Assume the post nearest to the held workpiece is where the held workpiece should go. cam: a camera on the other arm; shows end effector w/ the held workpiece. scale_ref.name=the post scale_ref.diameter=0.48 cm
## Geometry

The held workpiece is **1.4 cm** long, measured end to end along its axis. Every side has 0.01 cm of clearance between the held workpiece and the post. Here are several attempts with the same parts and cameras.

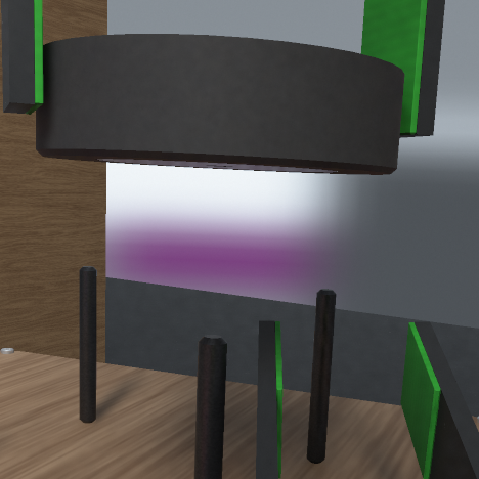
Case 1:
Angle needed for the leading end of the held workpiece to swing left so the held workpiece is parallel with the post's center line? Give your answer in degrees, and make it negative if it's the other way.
0
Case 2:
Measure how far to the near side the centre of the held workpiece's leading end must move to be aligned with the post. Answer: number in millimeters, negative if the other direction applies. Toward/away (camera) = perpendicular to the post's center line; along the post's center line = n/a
0
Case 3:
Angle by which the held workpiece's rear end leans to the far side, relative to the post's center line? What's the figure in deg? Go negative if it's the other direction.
0
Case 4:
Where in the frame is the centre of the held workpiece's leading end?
(218, 166)
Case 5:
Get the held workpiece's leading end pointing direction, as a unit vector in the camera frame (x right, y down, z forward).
[-0.05, 0.98, 0.20]

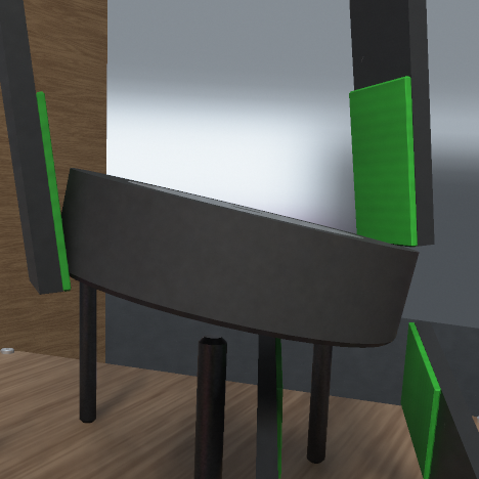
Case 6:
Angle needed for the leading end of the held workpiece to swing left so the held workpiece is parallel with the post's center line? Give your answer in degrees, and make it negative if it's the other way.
-11
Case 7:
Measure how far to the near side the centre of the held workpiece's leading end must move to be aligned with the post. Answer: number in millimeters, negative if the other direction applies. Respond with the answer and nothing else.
-1
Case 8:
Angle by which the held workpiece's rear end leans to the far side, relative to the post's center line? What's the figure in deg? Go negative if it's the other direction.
1
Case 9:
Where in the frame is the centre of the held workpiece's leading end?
(226, 298)
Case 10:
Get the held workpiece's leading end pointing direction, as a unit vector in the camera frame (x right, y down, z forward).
[-0.23, 0.96, 0.17]
